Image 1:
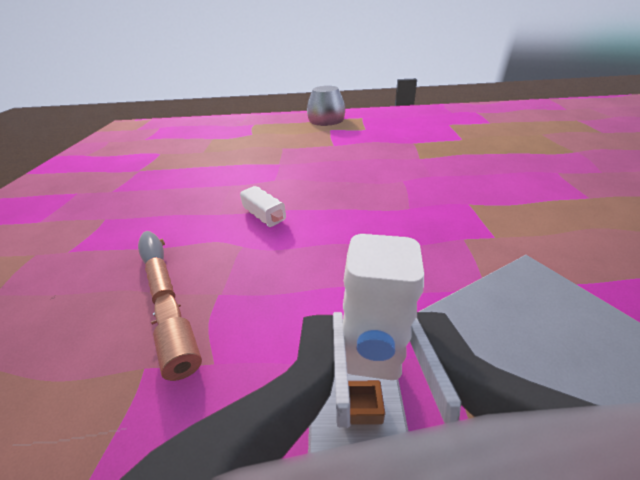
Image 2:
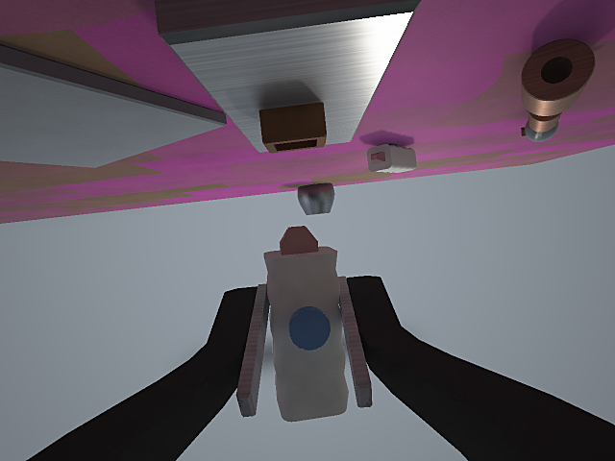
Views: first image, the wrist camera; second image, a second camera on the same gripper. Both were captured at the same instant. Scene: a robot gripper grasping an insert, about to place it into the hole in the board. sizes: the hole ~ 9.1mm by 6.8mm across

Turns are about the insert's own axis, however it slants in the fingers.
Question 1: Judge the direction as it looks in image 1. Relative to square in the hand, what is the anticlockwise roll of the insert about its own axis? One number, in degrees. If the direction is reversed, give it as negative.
-9
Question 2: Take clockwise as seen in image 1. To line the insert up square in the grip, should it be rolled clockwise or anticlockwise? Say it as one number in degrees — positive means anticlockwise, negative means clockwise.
9
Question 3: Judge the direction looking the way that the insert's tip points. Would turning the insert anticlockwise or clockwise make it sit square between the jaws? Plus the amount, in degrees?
Anticlockwise, 9°
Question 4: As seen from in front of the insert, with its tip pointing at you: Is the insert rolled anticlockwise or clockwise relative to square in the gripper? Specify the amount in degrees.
Anticlockwise, 9°
